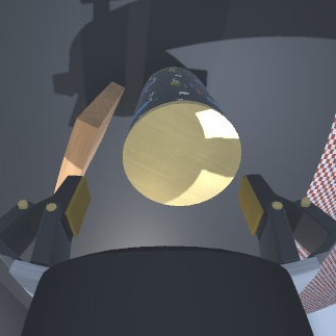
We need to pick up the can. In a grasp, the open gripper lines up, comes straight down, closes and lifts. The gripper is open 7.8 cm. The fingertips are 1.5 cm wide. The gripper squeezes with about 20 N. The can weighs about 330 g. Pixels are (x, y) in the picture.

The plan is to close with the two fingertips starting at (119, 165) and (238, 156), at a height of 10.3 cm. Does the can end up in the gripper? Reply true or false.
true
